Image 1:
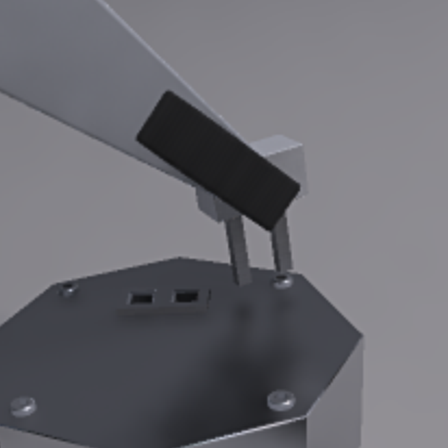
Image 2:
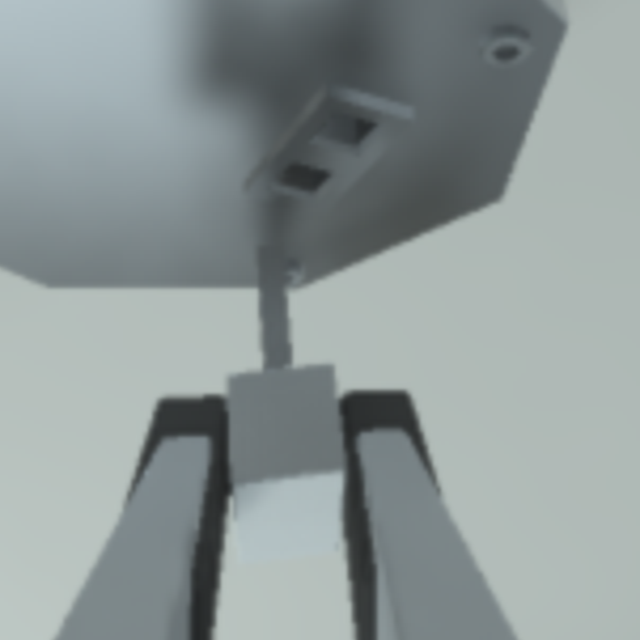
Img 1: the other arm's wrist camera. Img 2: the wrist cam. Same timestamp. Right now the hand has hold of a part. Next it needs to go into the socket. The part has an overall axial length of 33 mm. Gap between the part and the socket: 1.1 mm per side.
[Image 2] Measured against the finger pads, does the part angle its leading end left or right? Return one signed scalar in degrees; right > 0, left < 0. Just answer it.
-5

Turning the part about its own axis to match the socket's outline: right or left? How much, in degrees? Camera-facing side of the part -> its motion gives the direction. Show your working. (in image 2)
Across its leading end, its midline runs from [257, 277] to [282, 275]
Matched to the socket, that would run from [258, 274] to [281, 278]
So it's rolled about 26° left
=> 26 degrees right

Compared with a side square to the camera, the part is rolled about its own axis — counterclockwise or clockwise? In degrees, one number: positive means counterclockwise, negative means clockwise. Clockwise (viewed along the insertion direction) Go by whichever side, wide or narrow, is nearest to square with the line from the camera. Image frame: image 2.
-2

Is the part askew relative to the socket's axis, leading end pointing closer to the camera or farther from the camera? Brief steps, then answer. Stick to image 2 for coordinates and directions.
If it were straight, the part would be seen about 63° from end-on
It's seen about 59° from end-on
Its tail end leans 63 - 59 = 4° closer to the camera, so its leading end points farther from the camera
=> Farther

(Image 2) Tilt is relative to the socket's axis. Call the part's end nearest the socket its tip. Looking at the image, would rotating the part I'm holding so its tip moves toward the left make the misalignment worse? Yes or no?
Yes

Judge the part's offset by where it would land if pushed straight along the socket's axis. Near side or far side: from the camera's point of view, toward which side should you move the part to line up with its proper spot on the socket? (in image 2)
Near side

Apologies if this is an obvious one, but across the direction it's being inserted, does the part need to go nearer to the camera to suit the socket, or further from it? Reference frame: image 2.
nearer
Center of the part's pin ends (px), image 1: [263, 275]
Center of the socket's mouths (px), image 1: [163, 296]
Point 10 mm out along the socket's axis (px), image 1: [159, 261]
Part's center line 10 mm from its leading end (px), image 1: [258, 240]
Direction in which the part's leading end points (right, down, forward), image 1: [0.19, 0.83, 0.53]
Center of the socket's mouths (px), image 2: [325, 159]
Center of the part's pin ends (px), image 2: [270, 276]
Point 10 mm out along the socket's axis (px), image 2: [327, 229]
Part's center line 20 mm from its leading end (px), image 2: [280, 413]
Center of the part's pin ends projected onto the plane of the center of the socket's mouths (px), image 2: [270, 260]
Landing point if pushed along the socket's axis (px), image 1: [264, 284]
